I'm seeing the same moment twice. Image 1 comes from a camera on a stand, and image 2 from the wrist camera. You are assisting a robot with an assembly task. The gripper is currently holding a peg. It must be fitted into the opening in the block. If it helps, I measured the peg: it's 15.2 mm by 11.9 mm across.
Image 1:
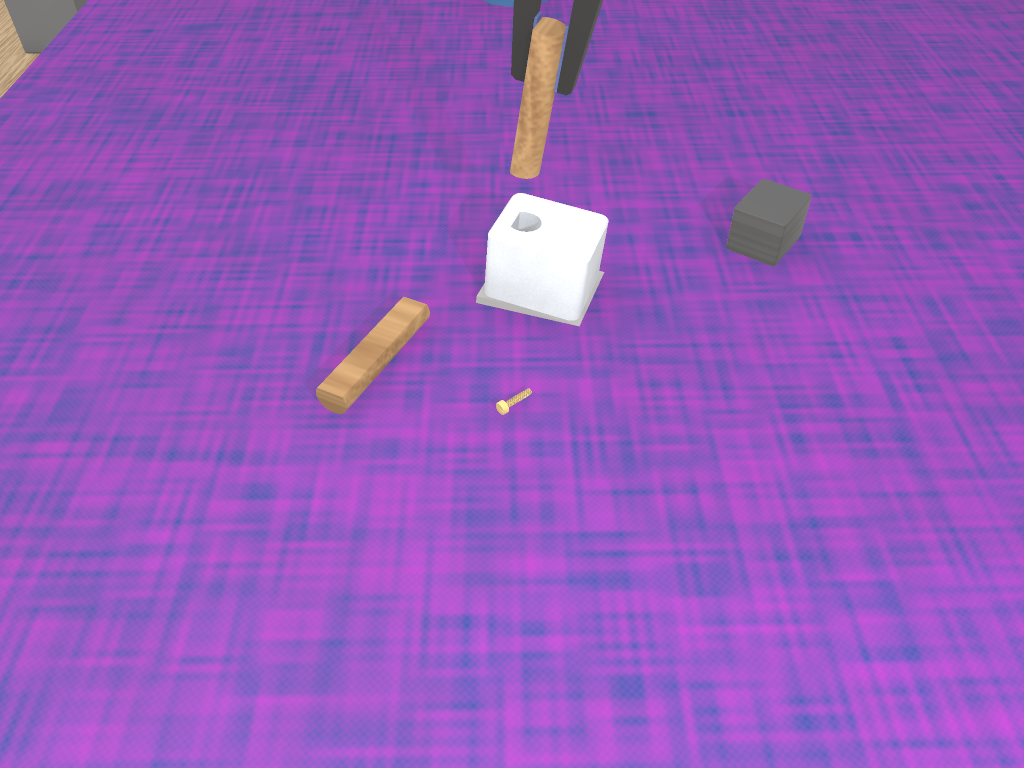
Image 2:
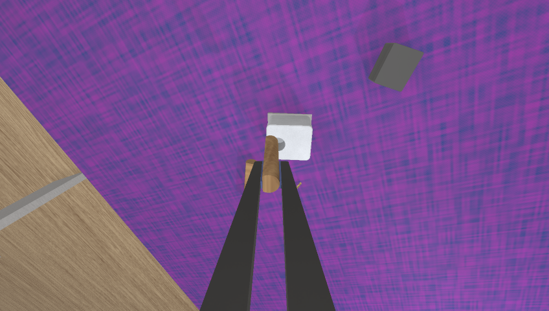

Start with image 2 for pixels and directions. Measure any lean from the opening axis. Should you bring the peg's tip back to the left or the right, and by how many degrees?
The right, 4°
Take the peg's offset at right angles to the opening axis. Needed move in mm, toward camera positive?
-10.0 mm
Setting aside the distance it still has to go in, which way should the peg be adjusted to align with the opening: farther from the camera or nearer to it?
Farther
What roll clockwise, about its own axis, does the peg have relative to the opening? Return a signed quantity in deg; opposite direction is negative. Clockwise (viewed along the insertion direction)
0
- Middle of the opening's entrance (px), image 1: [524, 221]
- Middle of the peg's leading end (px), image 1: [523, 168]
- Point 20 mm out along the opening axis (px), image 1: [528, 183]
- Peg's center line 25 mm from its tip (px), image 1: [531, 119]
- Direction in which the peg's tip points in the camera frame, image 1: [-0.14, 0.65, 0.74]
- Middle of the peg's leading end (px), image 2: [270, 142]
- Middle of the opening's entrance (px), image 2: [277, 144]
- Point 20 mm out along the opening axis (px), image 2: [276, 153]
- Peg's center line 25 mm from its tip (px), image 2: [269, 155]
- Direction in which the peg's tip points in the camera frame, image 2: [0.00, -0.49, 0.87]
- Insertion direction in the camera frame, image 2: [0.07, -0.47, 0.88]
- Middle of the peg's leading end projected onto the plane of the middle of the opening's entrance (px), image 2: [272, 134]
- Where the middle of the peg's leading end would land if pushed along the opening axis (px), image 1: [519, 205]
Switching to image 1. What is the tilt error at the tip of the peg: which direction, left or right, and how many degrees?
Left, 4°
